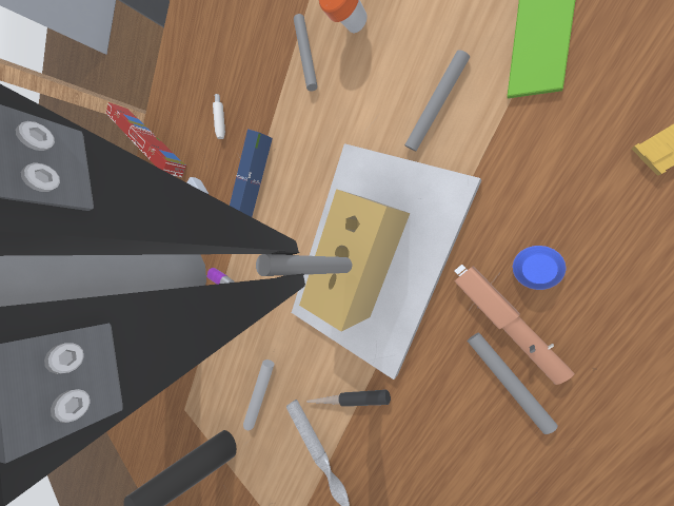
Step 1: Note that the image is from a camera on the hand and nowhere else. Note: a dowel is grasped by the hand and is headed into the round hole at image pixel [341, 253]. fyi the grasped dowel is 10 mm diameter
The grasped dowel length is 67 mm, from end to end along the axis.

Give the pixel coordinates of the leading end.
[345, 265]
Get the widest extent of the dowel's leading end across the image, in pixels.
16
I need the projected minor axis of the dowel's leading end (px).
13
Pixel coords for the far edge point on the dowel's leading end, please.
[338, 265]
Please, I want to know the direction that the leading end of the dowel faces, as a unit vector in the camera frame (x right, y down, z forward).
[0.57, 0.02, 0.82]
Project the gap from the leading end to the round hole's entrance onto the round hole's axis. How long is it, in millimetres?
9.3 mm
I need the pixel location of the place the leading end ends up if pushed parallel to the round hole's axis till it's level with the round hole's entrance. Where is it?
[352, 264]
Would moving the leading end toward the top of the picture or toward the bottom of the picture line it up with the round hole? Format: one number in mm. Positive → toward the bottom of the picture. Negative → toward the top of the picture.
-7.8
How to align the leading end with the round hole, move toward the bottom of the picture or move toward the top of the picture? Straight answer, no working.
Up
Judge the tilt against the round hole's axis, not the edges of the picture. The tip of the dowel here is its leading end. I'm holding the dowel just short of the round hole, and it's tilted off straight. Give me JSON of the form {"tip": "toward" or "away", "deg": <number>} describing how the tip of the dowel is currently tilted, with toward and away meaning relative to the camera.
{"tip": "toward", "deg": 3}
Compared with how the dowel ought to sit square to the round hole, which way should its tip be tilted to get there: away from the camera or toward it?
Away from the camera
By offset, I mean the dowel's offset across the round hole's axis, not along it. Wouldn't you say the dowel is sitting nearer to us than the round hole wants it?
Yes
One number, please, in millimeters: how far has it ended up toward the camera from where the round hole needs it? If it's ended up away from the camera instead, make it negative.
+7.2 mm
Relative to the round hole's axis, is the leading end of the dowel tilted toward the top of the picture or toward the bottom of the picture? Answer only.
Down
